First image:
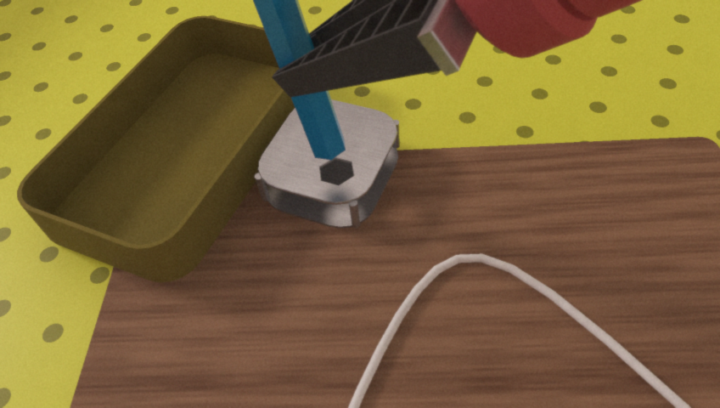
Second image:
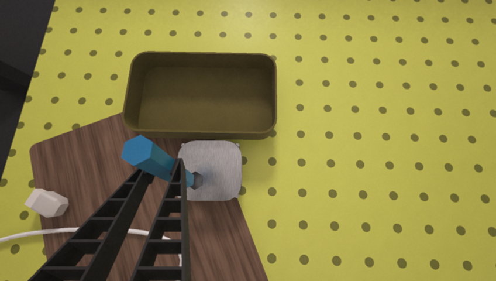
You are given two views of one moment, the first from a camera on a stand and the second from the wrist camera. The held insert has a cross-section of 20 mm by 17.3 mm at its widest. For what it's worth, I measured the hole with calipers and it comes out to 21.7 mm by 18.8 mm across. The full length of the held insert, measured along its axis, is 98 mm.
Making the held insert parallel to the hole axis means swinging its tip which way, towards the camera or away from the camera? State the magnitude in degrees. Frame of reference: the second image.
Away, 1 degree
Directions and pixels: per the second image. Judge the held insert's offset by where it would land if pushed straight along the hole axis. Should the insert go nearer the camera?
Yes
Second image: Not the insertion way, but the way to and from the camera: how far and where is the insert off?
3.6 mm too far from the camera
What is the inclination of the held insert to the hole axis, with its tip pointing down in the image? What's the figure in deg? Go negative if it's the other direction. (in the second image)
9
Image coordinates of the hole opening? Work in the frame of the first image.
[336, 170]
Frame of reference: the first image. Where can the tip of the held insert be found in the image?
[329, 147]
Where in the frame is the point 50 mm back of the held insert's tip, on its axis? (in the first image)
[302, 73]
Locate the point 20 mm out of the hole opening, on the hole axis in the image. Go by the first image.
[332, 147]
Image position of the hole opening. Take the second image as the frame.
[194, 180]
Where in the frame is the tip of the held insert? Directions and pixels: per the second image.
[185, 180]
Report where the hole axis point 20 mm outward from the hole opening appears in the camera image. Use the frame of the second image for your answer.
[189, 180]
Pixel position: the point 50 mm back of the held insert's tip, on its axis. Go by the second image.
[167, 168]
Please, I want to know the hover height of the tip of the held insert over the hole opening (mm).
23.0 mm
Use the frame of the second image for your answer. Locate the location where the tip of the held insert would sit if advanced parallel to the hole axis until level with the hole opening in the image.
[191, 180]
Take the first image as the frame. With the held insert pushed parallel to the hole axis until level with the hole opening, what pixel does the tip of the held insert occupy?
[334, 175]
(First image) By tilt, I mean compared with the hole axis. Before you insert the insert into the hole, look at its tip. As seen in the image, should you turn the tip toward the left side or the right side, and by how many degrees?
The left side, 8 degrees
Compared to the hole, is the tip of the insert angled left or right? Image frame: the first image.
Right.
